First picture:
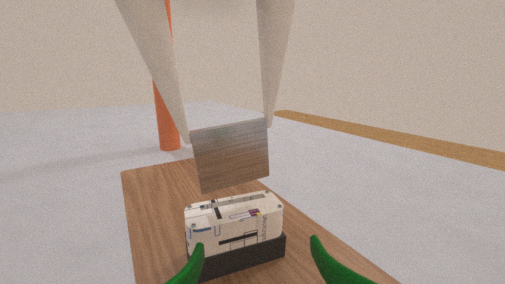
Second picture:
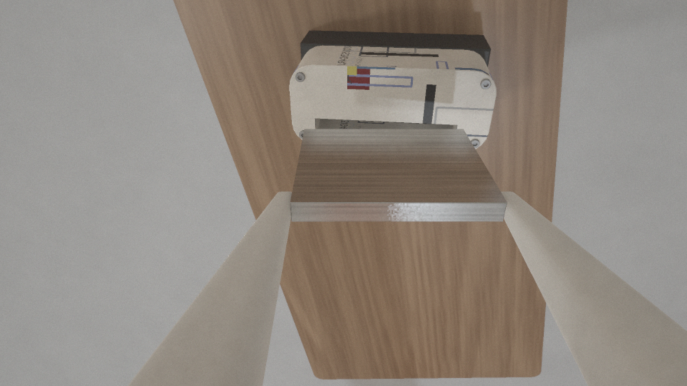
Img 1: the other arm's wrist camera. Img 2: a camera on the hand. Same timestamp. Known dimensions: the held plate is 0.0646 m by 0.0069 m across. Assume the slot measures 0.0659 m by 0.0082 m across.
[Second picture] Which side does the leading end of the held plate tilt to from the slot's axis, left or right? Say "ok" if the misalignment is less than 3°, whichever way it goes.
left

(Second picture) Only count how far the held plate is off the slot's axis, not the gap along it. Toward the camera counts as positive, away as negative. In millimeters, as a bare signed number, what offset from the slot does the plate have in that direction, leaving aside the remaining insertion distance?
8.7

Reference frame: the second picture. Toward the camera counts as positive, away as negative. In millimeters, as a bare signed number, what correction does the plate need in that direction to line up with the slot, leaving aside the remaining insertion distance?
-8.7

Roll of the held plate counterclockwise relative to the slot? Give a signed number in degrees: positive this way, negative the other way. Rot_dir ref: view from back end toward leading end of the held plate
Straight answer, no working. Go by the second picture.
0

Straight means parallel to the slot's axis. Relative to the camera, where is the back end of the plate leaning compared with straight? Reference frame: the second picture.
Toward the camera

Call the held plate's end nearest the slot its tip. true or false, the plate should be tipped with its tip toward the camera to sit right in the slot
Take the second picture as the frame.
true

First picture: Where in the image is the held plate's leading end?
[236, 183]

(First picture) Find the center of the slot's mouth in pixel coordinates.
[233, 201]

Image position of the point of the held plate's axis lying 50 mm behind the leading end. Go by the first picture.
[230, 132]

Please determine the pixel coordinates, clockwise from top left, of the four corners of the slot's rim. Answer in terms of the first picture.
[199, 205], [262, 193], [265, 197], [200, 210]

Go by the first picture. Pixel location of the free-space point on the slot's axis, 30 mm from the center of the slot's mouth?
[233, 173]

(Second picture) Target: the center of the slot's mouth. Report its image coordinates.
[384, 129]

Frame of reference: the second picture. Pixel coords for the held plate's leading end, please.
[383, 136]

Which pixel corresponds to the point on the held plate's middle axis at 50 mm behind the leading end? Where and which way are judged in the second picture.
[395, 200]

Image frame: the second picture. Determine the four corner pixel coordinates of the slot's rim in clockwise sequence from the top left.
[314, 118], [457, 124], [455, 141], [315, 133]

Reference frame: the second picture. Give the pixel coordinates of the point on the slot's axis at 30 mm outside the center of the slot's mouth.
[381, 161]

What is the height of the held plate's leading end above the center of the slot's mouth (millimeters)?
24.5 mm

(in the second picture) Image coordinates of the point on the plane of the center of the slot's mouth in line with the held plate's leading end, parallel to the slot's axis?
[385, 112]

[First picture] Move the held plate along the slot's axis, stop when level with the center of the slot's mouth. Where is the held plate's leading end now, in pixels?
[236, 206]
